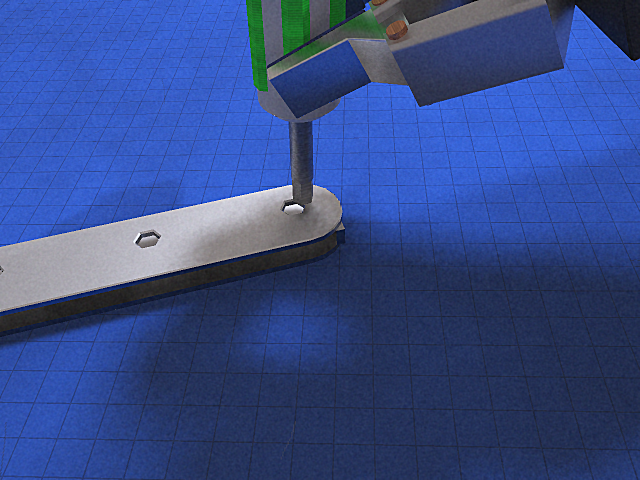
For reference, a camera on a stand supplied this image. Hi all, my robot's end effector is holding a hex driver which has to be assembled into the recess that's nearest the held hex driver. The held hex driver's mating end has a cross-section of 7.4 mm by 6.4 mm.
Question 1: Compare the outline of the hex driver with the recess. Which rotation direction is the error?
Counterclockwise

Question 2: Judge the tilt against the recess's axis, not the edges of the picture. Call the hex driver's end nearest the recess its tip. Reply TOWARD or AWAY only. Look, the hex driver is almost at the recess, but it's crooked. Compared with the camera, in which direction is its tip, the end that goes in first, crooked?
AWAY

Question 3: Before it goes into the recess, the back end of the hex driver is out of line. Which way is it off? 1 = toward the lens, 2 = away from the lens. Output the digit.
1

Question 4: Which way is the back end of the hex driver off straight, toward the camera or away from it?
Toward the camera, by 2°.

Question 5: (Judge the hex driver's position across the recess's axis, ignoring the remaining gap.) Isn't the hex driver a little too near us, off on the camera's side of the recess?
No

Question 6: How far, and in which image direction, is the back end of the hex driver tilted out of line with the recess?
2° to the right

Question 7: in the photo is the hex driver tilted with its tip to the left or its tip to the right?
left

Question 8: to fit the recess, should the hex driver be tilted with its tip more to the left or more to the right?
right

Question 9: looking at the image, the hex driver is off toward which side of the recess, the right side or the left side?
the right side

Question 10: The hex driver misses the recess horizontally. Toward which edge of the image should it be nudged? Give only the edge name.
left
